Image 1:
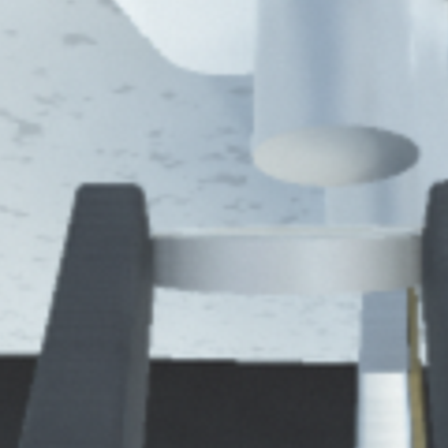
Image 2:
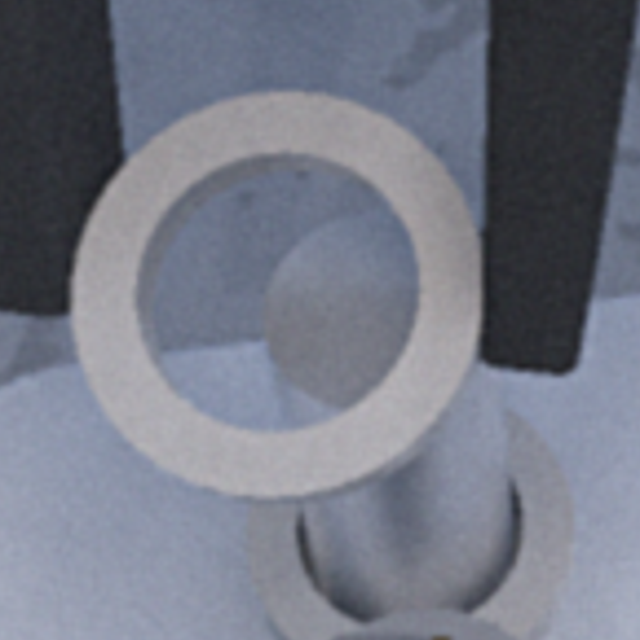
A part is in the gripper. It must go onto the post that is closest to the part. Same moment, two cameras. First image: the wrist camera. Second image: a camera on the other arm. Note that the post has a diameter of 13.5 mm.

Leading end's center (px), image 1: [286, 230]
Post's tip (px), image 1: [336, 157]
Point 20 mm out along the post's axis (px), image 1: [341, 405]
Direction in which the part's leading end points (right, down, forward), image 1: [-0.01, -1.00, 0.00]
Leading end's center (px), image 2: [290, 304]
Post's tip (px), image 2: [381, 309]
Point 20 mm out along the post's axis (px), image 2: [355, 111]
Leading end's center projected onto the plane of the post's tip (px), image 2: [299, 349]
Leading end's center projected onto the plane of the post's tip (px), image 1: [285, 172]
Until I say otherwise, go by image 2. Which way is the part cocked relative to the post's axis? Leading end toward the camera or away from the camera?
Away
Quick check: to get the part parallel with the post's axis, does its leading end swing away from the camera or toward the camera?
Toward
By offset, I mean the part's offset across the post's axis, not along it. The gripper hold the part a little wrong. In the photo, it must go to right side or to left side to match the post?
Right side
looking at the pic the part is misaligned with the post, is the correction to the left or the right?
to the right
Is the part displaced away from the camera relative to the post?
No
